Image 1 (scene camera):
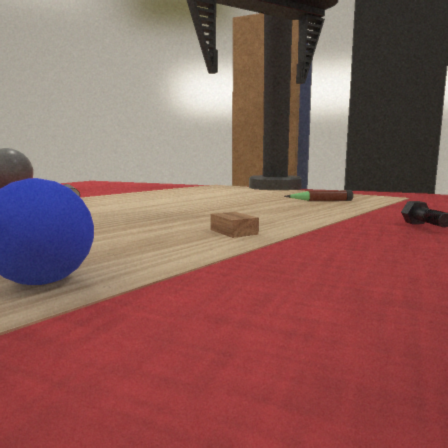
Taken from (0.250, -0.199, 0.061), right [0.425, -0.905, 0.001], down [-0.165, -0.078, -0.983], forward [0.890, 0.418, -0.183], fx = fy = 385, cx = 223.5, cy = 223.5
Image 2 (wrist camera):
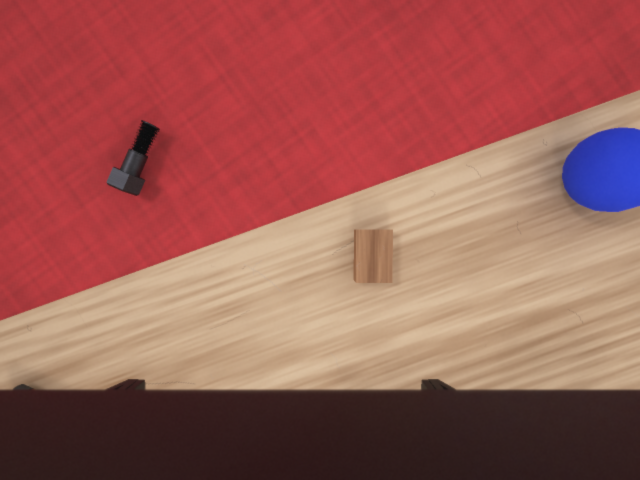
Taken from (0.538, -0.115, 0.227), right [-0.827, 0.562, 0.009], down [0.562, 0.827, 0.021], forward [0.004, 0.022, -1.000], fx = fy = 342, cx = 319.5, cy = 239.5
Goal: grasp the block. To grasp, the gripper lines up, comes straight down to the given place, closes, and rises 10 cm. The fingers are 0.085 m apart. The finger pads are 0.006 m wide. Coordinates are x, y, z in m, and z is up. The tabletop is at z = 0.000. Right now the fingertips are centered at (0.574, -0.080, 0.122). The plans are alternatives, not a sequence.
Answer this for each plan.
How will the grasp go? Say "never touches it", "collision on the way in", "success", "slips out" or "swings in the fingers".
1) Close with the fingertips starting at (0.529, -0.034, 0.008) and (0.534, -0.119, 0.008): slips out
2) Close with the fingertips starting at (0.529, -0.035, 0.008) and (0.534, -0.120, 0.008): slips out
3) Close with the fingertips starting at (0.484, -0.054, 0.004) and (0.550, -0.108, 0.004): success
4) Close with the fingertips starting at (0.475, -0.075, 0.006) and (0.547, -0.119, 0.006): success
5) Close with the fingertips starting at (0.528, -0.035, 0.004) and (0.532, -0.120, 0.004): slips out
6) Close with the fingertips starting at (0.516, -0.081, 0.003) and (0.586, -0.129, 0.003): collision on the way in
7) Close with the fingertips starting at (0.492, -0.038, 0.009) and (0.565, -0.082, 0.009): never touches it
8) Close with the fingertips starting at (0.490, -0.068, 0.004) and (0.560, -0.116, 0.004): success
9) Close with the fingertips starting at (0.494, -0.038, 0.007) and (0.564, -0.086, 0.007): never touches it
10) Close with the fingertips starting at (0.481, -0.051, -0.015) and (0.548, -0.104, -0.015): collision on the way in
